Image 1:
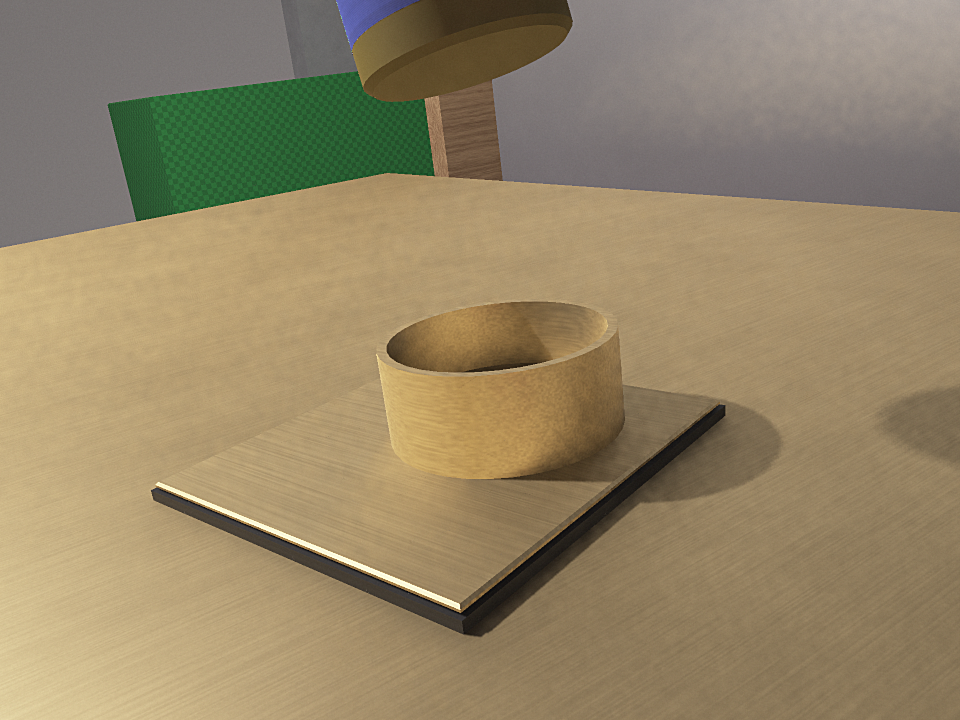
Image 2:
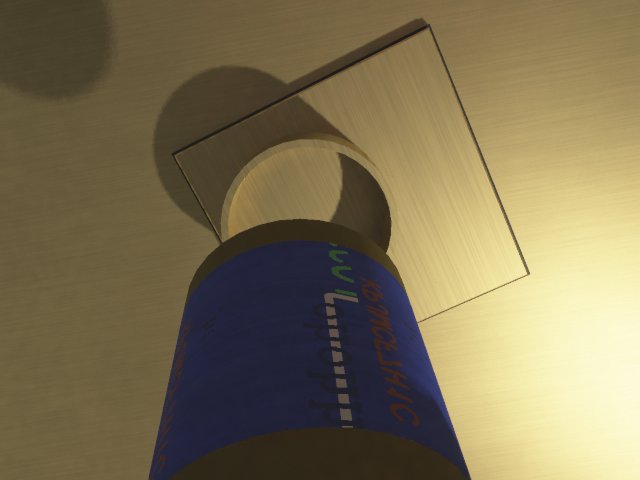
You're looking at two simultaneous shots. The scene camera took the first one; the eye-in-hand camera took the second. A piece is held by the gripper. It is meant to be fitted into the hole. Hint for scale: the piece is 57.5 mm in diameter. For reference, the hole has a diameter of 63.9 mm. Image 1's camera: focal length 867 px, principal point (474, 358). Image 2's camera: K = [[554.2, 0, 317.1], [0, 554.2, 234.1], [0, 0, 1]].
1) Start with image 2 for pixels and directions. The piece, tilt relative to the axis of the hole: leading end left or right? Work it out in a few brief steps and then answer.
Leading end at (296, 309)
30 mm back along its center line: (302, 396)
If it were straight, that would be at (291, 366)
The difference has a component of 12.8 px right
At about 4.64 px/mm, that's 12.8 / 4.64 = 2.8 mm
Its back end leans asin(2.8 / 30) = 5° that way, so its leading end points left
Final answer: Left
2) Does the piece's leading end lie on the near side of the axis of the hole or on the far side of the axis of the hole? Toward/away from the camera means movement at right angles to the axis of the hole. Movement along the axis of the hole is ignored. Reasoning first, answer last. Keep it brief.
Image 2: leading end at (296, 309), hole at (309, 228)
Image 1: leading end at (469, 66), hole at (496, 333)
Let g be the gap along the axis, d the offset away from image 2's camera, and s the offset to the right in image 2
s ≈ -2.3 mm
In image 2 it looks 21.4 mm out along the axis: 0.26 g + 0.96 d + 0.02 s = 21.4
In image 1 it looks 70.8 mm out along the axis: 0.96 g + 0.28 d - 0.1 s = 70.8
Solving: g = 72.7 mm, d = 2.6 mm
Final answer: Far side
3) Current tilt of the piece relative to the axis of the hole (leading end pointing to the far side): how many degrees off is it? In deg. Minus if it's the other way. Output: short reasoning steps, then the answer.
Leading end at (296, 309)
30 mm back along its center line: (302, 396)
If it were straight, that would be at (291, 366)
The difference has a component of 32.2 px to the far side
At about 4.12 px/mm, that's 32.2 / 4.12 = 7.8 mm
Its back end leans asin(7.8 / 30) = 15° that way, so its leading end points to the near side
Final answer: -15
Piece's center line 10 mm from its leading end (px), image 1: (458, 28)
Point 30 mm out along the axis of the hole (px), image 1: (483, 230)
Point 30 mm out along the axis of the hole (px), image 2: (308, 252)
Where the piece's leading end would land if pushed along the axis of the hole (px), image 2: (303, 233)
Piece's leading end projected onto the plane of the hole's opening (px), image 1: (500, 329)
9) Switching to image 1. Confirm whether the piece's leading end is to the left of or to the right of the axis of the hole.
Right
